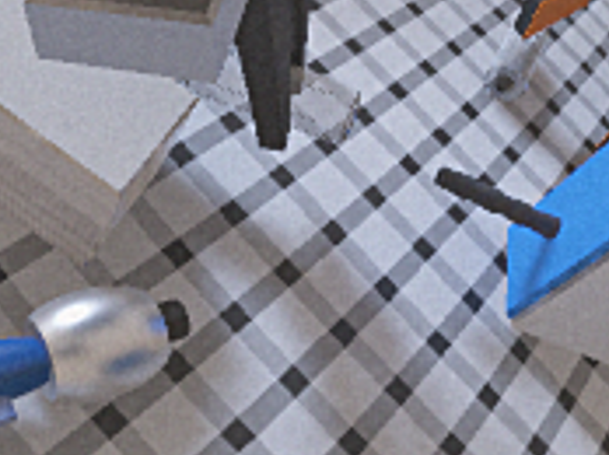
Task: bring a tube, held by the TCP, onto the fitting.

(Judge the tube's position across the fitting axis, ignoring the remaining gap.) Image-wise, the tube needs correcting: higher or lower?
Lower

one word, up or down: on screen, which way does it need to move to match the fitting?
down

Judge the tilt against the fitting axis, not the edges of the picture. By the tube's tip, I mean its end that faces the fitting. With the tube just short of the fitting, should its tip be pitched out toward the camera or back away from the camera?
Back away from the camera

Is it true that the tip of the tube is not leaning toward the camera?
No

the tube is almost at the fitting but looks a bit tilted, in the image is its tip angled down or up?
its tip is angled up.

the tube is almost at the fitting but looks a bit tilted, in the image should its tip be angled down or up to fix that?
its tip should be angled down.

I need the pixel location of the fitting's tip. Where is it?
(439, 175)

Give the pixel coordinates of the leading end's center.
(351, 117)

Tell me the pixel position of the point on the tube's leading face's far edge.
(347, 115)

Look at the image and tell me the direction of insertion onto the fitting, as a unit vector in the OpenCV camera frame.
[0.89, 0.42, 0.19]

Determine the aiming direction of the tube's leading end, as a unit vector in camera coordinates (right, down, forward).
[0.94, 0.33, 0.06]

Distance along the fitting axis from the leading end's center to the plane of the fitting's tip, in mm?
19.8 mm

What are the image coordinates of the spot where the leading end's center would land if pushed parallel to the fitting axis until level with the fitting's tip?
(451, 165)
